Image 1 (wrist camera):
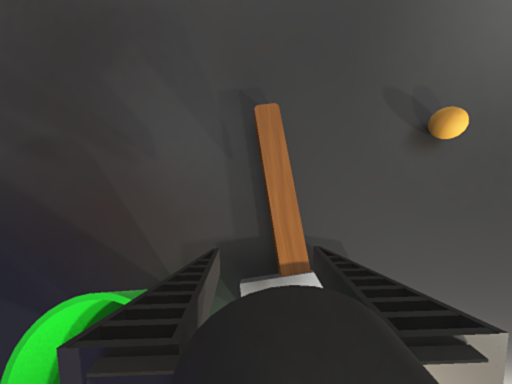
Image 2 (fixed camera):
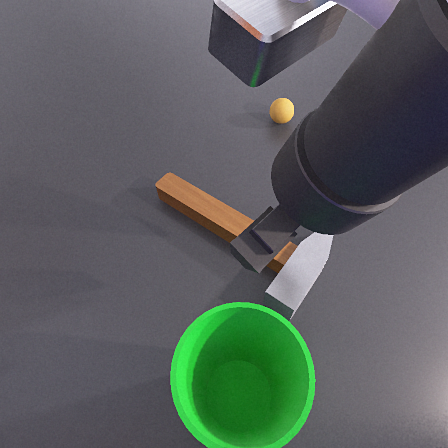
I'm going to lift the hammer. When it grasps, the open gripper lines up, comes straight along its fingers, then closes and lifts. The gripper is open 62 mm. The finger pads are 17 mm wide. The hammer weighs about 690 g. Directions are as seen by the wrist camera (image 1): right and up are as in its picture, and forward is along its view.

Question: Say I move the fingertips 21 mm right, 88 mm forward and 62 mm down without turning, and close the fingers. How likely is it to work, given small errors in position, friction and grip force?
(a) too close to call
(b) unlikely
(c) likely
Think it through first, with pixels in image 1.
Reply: Open fingertips: (253, 294) and (312, 292)
Their height above the table: -19 mm
Way in: a finger hits the hammer at (248, 320).
Answer: b
